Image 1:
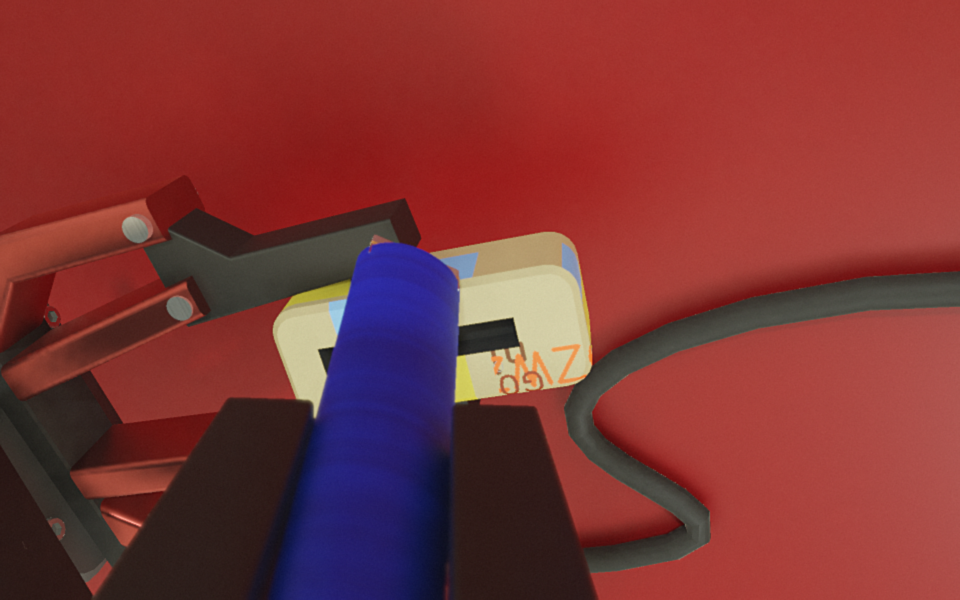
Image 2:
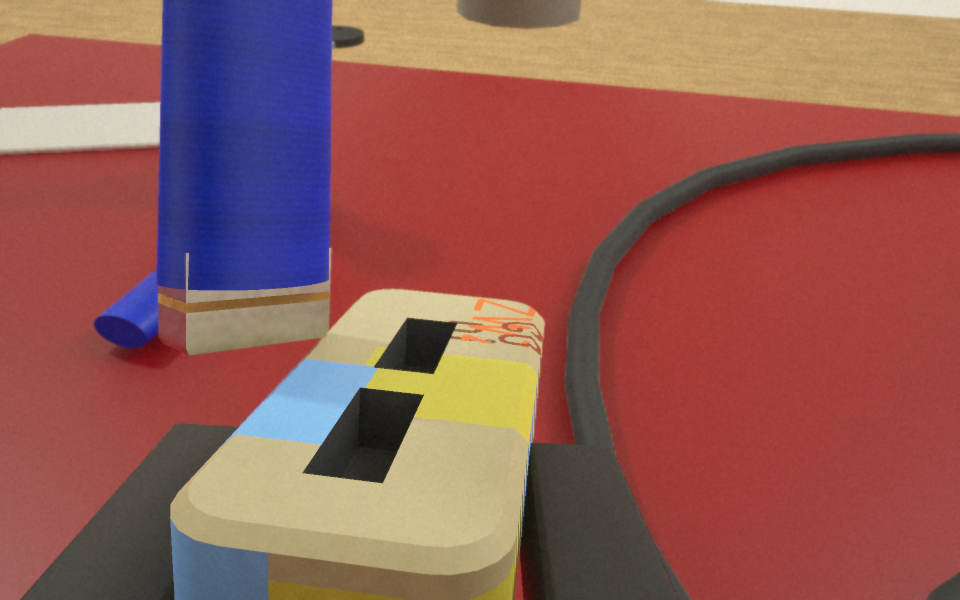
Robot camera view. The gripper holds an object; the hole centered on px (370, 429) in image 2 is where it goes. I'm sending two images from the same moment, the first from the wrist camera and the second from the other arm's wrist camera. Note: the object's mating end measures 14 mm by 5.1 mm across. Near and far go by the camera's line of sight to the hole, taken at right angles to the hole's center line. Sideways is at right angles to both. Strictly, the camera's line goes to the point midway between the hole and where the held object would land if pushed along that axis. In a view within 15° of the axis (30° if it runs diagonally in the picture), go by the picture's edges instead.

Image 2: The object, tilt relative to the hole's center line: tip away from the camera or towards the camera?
towards
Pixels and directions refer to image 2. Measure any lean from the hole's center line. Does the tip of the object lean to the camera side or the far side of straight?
It leans to the camera side, by 7°.
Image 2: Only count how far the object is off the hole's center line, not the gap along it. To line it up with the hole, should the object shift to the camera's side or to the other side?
the camera's side
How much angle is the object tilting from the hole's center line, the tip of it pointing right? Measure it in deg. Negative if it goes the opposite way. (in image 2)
-1
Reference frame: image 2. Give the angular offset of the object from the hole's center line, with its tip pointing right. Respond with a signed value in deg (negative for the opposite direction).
-1
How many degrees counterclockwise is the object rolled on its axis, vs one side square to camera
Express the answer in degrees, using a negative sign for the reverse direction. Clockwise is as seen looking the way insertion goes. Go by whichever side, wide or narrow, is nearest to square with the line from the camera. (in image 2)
30
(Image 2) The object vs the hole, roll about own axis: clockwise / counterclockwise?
clockwise
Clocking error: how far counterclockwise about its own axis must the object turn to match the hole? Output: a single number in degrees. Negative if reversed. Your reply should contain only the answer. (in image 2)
38
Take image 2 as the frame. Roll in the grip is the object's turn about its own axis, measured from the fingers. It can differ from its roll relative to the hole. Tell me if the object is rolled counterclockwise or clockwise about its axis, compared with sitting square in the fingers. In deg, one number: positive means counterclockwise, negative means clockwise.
-22
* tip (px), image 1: (410, 265)
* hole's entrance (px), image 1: (362, 356)
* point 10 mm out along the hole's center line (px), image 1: (348, 388)
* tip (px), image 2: (247, 340)
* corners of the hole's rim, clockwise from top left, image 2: (359, 387), (424, 394), (382, 483), (302, 473)
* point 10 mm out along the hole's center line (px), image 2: (373, 301)
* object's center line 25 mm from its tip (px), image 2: (251, 54)
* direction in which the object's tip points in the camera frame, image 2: [-0.07, 0.98, 0.17]
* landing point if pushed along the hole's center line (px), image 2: (247, 350)
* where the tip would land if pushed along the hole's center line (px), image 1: (411, 263)
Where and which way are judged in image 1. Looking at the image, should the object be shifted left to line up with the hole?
Yes
